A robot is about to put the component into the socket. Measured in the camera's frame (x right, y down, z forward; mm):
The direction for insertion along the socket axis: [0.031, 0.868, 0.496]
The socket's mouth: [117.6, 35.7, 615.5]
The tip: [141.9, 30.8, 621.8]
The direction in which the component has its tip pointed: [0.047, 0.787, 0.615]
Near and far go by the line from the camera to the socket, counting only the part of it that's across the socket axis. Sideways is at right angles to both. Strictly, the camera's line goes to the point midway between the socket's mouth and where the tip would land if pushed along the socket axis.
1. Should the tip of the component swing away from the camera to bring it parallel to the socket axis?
No
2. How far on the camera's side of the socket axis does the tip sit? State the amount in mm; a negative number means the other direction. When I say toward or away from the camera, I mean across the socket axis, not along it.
-13.1
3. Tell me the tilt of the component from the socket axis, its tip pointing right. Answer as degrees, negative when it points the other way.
-1
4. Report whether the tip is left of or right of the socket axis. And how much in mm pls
21.9 mm right
